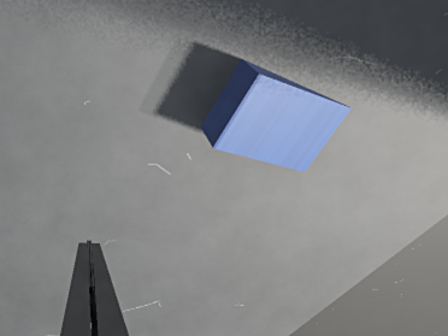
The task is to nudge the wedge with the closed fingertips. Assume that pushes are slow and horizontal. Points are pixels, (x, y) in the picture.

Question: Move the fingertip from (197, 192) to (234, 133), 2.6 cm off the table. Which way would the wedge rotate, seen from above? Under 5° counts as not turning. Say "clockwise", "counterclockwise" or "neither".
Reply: clockwise
